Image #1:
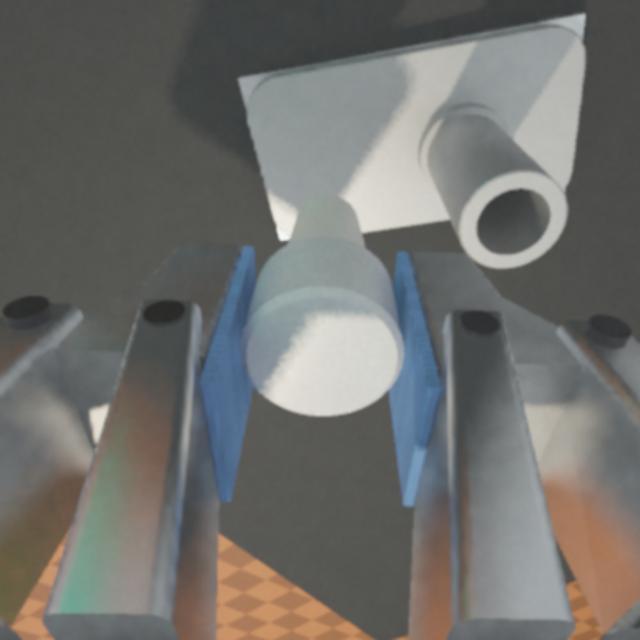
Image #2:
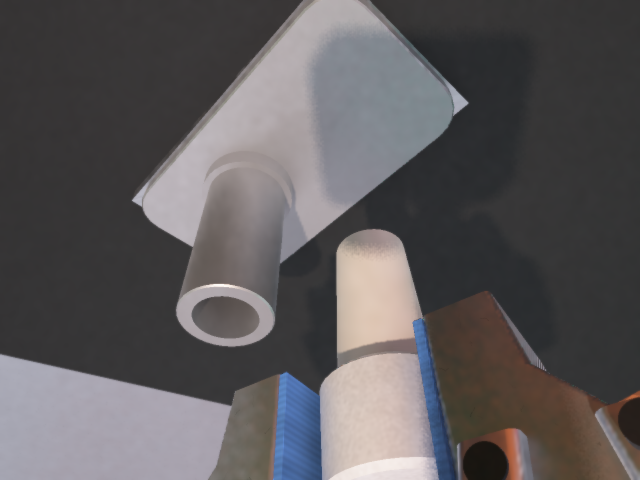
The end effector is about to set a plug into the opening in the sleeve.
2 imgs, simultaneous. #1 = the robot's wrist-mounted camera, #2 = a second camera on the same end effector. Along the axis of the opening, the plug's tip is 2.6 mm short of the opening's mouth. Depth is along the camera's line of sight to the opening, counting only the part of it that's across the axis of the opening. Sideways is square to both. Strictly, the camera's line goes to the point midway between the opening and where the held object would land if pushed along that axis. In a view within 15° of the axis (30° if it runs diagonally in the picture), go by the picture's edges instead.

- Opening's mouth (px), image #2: (225, 318)
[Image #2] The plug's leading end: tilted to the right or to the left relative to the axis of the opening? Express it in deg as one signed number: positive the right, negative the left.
-2
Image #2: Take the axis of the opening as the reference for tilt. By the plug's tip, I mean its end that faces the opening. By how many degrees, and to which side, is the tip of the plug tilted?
2° to the left
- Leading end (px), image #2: (370, 253)
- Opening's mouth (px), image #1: (513, 223)
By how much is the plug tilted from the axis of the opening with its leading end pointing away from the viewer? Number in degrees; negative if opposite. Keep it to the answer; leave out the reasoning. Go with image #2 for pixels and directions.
-2
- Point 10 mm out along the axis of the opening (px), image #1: (527, 244)
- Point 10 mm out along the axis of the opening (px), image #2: (219, 353)
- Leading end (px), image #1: (327, 225)
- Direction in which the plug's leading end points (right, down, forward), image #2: [-0.02, -0.70, 0.71]
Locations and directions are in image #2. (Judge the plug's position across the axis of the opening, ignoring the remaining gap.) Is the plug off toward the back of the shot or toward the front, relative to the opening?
Toward the front
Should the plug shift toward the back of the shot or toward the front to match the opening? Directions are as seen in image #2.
Toward the back
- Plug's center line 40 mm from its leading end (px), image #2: (396, 449)
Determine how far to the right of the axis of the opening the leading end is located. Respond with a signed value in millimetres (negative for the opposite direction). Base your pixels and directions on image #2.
+31.1
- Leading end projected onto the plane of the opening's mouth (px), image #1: (327, 220)
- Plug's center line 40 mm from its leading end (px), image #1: (323, 333)
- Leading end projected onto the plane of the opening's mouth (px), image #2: (369, 244)
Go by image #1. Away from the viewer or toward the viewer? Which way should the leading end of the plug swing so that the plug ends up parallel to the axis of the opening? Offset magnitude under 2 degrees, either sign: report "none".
Toward
